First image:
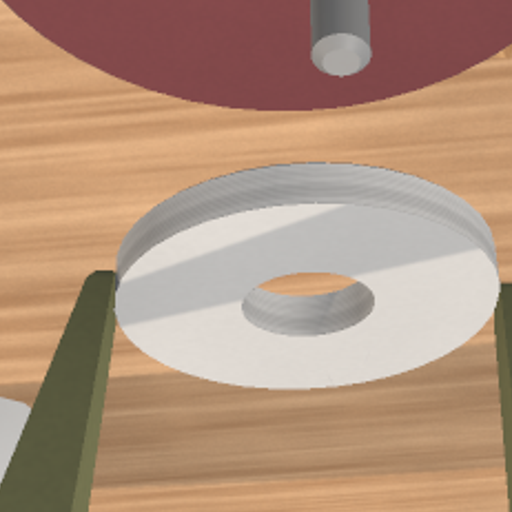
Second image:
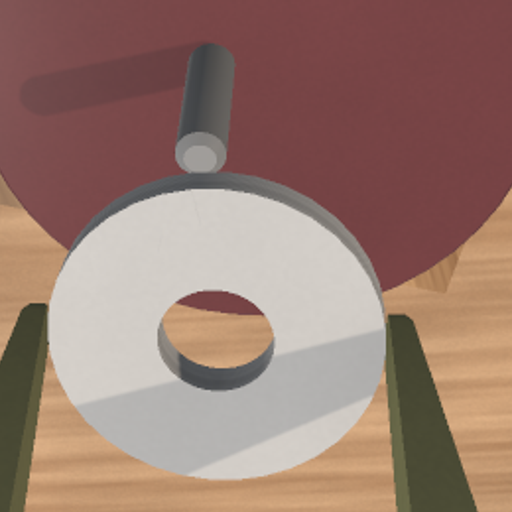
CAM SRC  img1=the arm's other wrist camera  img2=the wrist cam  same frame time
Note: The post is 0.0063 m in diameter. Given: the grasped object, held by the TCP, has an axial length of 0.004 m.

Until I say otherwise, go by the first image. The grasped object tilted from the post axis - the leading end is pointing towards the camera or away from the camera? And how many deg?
towards, 8°

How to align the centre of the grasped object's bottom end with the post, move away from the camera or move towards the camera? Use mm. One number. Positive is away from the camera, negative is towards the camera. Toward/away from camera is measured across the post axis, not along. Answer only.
+2.0

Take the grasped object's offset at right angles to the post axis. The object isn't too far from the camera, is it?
No, it isn't.

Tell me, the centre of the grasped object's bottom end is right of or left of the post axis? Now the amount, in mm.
left, 3.8 mm

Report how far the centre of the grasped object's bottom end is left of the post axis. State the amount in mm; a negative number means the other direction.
+3.8
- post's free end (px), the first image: [341, 62]
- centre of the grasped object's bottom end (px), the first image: [306, 264]
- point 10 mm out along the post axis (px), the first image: [343, 133]
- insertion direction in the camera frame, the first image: [-0.03, -0.71, 0.70]
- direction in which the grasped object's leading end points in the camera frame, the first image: [-0.06, -0.80, 0.59]
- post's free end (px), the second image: [200, 159]
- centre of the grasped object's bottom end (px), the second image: [219, 319]
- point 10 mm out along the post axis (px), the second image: [194, 206]
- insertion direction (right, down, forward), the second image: [0.03, -0.52, 0.85]
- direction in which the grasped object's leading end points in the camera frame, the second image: [0.06, -0.40, 0.91]
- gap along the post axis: 27.9 mm
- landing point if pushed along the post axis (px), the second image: [231, 173]
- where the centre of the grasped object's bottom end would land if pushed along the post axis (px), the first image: [304, 50]

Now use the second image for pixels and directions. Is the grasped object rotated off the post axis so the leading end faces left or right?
right

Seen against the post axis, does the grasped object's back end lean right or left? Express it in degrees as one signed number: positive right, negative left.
-3
